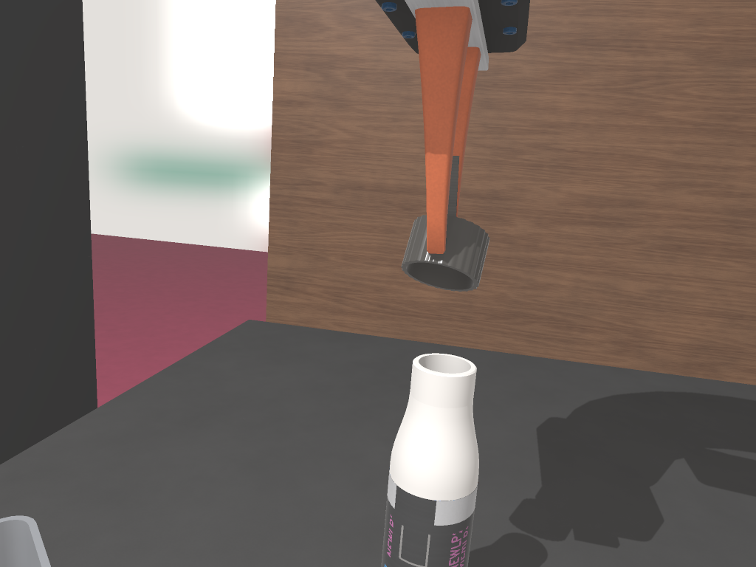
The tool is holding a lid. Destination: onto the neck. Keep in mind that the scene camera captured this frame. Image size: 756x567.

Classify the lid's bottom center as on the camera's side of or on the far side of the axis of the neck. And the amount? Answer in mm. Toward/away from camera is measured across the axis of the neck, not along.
camera's side, 1.2 mm

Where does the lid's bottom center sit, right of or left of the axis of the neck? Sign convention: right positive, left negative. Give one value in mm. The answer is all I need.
-5.2

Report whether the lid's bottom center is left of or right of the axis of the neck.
left

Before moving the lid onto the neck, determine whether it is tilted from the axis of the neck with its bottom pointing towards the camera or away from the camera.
towards

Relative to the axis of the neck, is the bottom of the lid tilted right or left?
left

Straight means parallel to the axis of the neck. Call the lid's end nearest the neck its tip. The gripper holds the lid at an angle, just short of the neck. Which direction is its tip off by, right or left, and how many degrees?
Left, 8 degrees

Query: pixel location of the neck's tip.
[444, 363]

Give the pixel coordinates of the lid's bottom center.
[439, 276]

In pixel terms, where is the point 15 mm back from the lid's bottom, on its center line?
[449, 240]

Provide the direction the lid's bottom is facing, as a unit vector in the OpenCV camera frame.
[-0.27, 0.92, -0.27]

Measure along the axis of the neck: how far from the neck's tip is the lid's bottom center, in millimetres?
33.9 mm

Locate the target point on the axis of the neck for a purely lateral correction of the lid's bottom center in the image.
[453, 277]

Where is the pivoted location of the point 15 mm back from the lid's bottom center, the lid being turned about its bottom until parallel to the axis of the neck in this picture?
[443, 236]

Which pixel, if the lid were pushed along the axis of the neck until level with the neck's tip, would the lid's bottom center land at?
[431, 363]
